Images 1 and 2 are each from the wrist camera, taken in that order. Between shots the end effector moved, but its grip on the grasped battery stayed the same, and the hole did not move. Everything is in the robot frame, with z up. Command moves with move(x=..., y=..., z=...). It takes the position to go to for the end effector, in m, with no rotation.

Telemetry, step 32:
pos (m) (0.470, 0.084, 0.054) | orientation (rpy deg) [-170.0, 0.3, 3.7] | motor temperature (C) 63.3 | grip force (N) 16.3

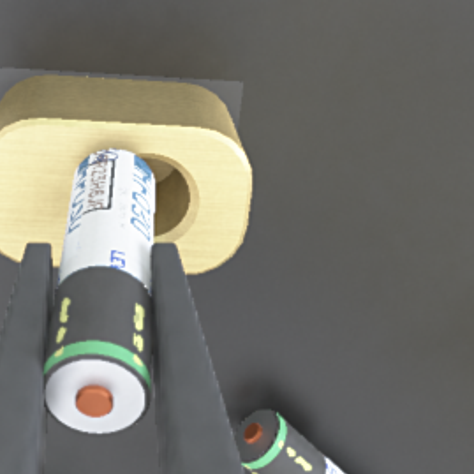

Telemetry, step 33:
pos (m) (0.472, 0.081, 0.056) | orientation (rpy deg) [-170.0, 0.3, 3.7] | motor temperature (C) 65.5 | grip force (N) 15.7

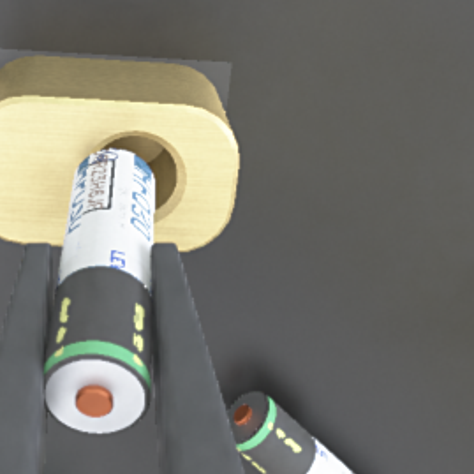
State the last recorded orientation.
[-170.0, 0.3, 3.7]
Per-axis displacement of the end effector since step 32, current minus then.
(0.002, -0.003, 0.002)
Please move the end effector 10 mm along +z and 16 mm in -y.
move(x=0.472, y=0.065, z=0.066)
